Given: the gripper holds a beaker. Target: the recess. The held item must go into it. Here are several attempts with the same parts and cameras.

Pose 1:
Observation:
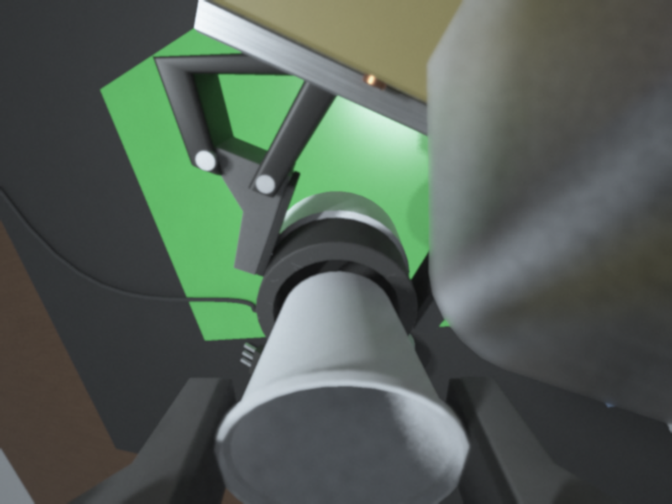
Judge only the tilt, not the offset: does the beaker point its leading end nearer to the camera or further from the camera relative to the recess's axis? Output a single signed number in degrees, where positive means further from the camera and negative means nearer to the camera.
0
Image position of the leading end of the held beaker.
[337, 318]

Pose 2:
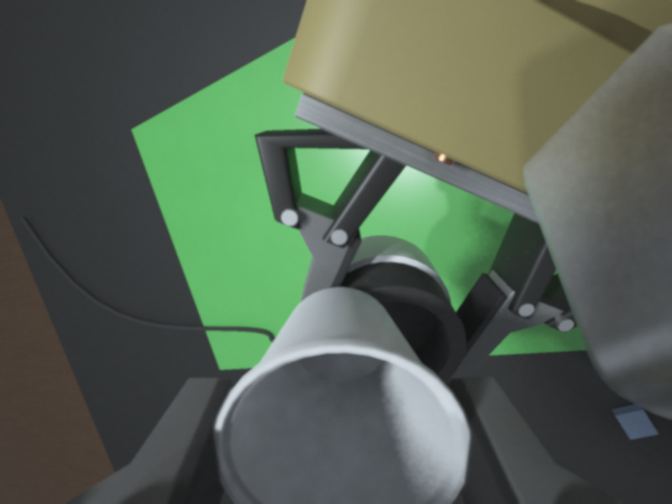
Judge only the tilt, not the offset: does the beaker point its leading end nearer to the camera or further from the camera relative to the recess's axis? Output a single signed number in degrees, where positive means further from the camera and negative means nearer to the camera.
8
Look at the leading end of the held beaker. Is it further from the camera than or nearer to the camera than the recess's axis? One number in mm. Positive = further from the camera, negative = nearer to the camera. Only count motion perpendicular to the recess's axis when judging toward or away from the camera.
-12
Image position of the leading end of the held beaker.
[339, 337]

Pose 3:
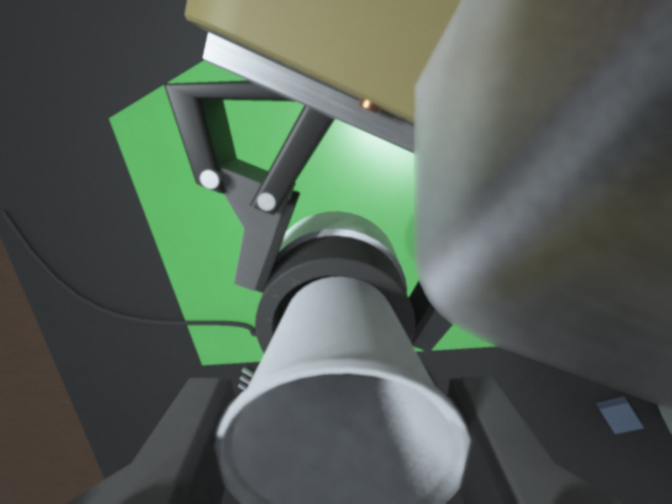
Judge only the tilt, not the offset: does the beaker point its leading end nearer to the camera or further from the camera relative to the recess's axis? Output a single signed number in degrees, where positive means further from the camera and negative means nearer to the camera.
0
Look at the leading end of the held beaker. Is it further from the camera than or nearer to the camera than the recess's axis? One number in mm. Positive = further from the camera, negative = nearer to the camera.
-3
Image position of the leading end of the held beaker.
[339, 324]

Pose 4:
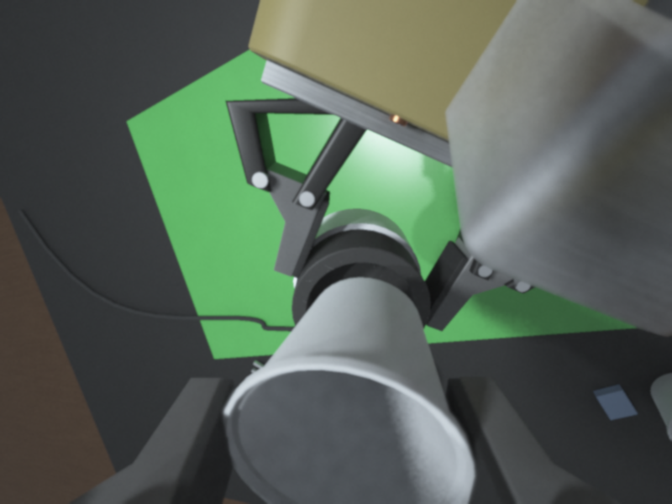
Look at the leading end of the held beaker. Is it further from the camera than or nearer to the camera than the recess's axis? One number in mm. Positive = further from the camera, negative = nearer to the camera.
-6
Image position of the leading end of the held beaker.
[364, 326]

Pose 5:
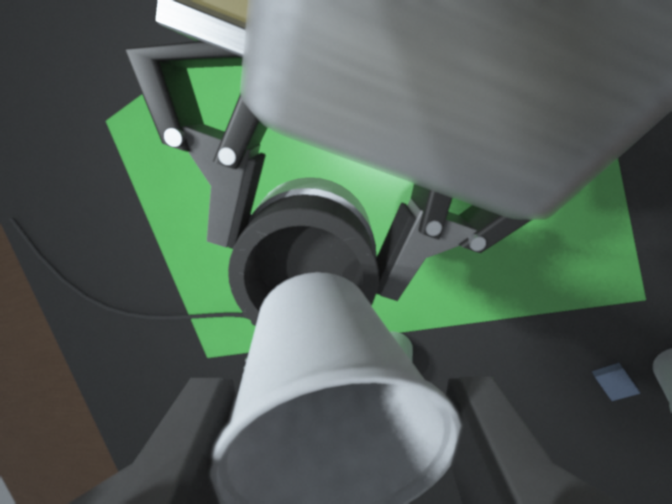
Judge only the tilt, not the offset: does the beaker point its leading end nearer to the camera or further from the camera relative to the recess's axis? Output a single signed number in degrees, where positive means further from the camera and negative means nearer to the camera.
-3
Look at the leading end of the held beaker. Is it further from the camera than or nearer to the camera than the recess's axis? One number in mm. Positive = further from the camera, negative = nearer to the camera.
5
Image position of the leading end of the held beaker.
[314, 319]

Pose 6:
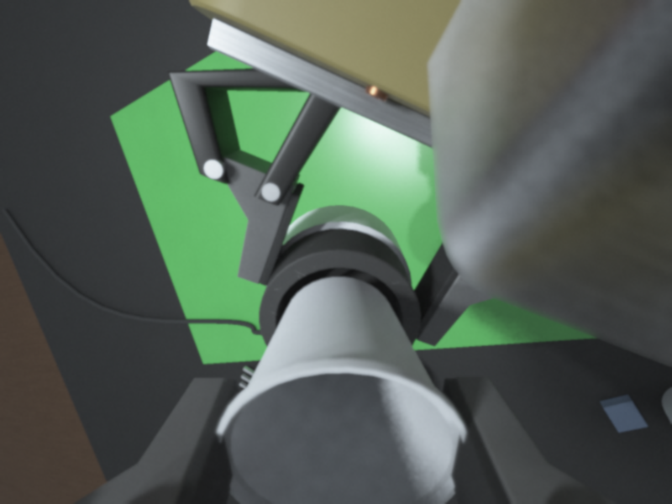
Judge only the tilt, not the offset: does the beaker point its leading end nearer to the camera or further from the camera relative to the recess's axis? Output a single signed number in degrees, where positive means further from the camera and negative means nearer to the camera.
0
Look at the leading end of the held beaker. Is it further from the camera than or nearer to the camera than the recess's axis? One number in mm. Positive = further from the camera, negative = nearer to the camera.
0
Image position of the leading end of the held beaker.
[339, 325]

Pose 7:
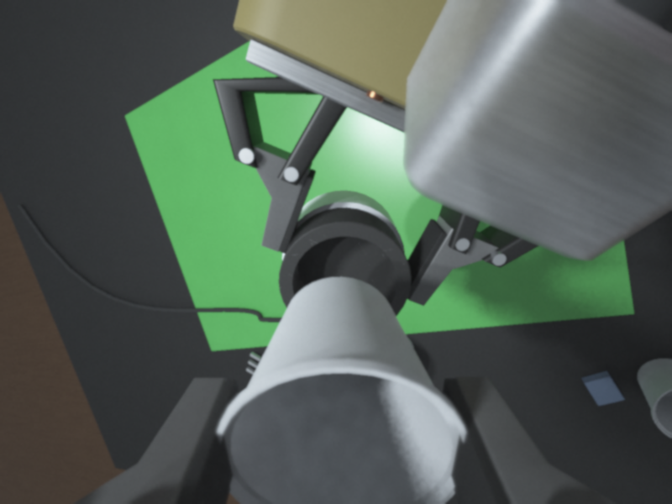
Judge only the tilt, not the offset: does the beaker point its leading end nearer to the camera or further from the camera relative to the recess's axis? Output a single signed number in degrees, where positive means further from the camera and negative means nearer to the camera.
0
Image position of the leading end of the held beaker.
[339, 324]

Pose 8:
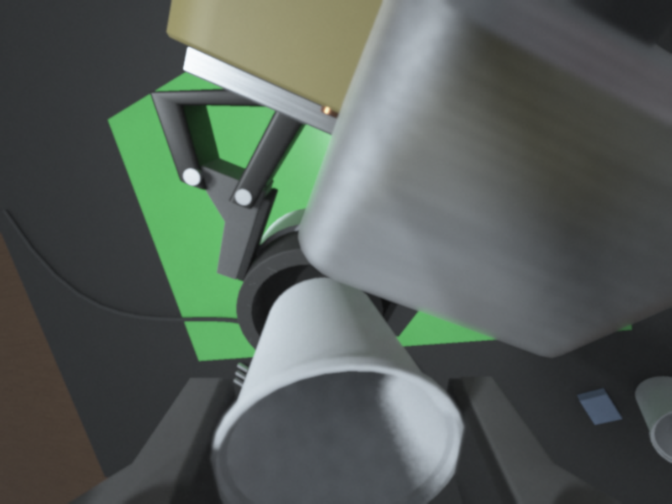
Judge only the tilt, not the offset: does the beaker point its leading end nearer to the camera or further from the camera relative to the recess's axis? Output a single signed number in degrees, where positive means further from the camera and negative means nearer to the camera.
1
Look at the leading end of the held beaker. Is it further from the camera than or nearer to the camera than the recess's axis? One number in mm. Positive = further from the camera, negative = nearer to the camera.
-4
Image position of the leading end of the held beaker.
[322, 326]
